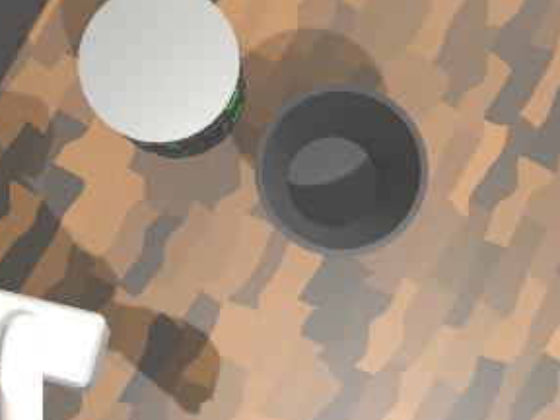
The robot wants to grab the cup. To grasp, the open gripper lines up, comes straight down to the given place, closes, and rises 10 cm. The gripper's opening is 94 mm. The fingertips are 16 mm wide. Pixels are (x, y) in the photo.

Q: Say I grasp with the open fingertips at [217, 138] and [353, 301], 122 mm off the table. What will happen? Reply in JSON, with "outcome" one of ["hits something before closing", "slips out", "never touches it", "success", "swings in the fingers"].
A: {"outcome": "never touches it"}
